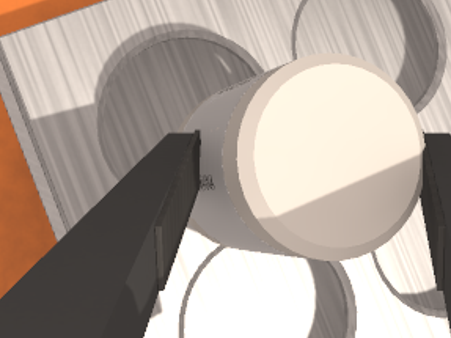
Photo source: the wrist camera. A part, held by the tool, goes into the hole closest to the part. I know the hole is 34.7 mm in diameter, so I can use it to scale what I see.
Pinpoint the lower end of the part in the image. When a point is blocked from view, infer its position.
(245, 166)

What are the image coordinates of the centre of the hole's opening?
(190, 119)

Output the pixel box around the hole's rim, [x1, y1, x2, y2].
[104, 36, 271, 206]

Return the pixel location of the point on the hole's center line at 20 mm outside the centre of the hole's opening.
(211, 112)

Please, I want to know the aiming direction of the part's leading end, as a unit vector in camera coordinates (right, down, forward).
[-0.39, 0.21, 0.89]

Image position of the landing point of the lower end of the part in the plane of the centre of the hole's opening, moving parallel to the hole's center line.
(236, 167)

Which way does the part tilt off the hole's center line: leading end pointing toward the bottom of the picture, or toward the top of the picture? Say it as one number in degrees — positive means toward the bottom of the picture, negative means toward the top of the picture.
1

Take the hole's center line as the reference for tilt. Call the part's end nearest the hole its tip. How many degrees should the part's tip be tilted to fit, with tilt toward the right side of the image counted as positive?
3°

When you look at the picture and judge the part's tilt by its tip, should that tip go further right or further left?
The tip should go further right.

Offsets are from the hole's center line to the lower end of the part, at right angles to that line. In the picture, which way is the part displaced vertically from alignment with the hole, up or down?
Down

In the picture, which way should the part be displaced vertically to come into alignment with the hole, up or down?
Up

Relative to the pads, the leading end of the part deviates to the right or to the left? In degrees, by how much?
Left, 23°

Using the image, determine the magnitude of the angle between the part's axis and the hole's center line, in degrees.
3°
